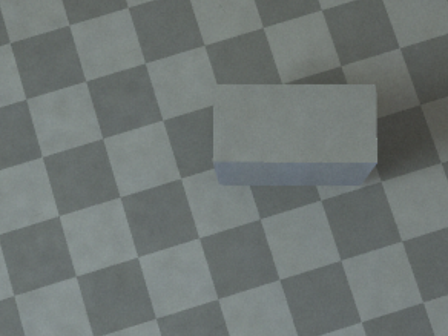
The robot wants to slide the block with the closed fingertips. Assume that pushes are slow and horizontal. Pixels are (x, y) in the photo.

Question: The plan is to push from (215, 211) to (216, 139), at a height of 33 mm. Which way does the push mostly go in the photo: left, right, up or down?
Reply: up

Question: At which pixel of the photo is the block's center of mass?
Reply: (292, 138)

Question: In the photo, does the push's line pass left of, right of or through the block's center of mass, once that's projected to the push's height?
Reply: Left of it

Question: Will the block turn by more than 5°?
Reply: Yes
